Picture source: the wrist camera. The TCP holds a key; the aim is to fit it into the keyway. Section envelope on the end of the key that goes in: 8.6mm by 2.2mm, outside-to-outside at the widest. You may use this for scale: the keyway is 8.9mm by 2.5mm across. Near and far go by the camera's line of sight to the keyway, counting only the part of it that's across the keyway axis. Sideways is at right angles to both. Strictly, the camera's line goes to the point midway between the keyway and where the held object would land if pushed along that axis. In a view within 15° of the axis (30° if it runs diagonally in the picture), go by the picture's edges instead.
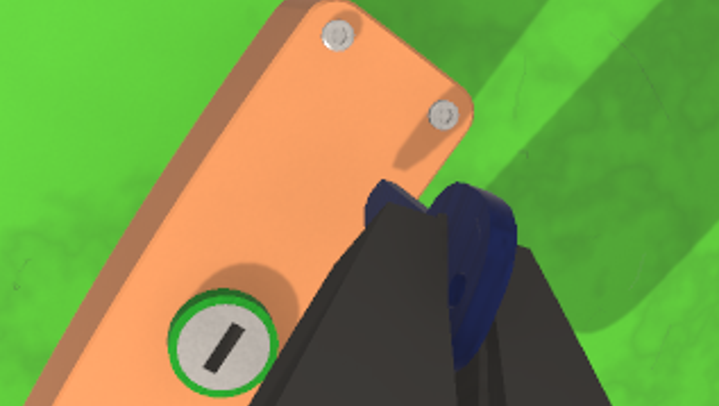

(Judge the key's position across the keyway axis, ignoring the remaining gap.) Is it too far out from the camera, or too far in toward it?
Too far in toward the camera, 9 mm.

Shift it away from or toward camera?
Away

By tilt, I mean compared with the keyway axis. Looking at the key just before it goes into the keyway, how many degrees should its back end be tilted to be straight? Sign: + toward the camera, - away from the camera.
-2.0°

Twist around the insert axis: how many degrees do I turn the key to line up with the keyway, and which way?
15.9°, clockwise

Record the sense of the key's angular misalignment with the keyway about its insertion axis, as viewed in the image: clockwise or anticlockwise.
anticlockwise

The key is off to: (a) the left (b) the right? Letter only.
b
